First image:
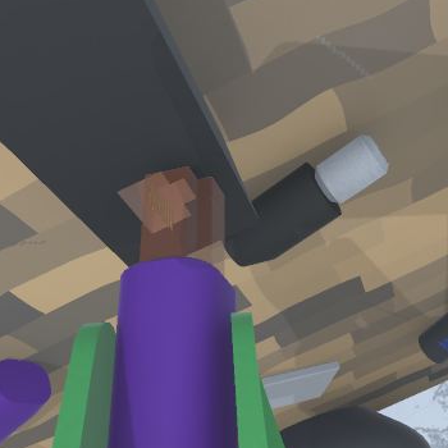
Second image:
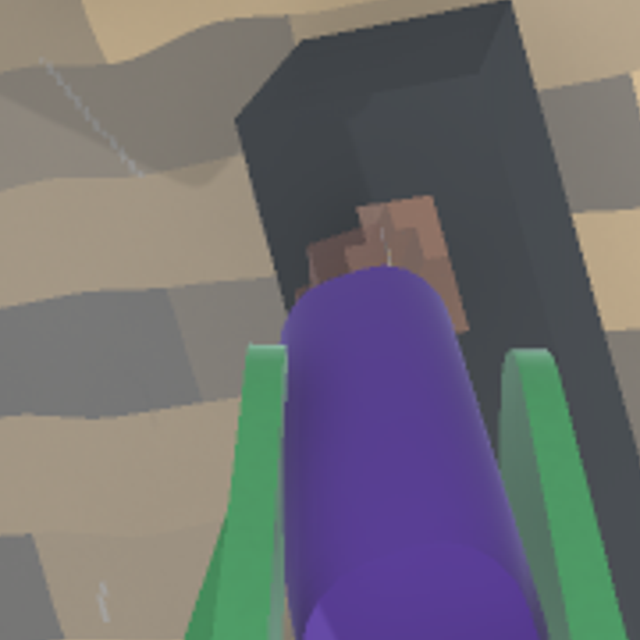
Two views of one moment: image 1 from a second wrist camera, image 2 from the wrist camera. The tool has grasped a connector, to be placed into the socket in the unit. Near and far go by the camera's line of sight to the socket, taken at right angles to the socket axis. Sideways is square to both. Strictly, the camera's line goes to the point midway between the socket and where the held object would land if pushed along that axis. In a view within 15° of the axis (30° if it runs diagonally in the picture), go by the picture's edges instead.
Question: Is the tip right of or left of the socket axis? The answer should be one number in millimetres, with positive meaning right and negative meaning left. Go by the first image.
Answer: 4.4

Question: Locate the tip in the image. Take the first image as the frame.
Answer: [183, 191]

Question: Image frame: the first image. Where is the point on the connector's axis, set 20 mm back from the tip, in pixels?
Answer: [179, 317]

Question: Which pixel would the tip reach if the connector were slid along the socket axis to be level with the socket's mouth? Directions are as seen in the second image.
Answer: [365, 290]

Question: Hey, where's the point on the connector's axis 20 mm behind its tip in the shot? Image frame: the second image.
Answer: [382, 410]

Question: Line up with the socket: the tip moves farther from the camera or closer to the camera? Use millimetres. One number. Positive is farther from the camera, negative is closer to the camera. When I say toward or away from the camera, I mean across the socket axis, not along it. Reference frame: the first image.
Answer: 2.2

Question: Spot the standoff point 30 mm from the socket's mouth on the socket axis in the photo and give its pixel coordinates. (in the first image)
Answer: [213, 379]

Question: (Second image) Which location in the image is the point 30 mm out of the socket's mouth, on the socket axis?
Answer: [324, 487]

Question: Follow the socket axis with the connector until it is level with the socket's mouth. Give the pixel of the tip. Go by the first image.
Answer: [181, 186]

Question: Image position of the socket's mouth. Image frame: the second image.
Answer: [412, 268]

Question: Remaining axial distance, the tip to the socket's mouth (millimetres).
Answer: 1.1 mm

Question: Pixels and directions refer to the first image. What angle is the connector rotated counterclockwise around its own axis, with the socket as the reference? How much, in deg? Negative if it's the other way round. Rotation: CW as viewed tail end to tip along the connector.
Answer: 2

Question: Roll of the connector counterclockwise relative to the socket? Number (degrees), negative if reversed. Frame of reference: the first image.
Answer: 2

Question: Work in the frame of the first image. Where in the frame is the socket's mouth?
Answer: [156, 204]

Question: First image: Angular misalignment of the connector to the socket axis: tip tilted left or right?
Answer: Right

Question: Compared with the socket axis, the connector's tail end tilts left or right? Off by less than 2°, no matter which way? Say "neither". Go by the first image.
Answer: Left

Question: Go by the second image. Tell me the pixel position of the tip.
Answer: [362, 296]

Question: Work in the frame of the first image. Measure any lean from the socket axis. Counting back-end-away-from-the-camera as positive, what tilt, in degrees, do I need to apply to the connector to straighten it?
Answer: -5 degrees

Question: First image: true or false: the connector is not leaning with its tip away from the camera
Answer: true

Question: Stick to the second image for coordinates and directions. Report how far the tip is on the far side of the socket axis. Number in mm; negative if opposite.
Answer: 4.0

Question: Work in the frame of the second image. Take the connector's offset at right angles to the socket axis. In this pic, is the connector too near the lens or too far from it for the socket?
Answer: Too far

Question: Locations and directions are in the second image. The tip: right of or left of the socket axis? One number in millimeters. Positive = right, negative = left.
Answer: -2.9
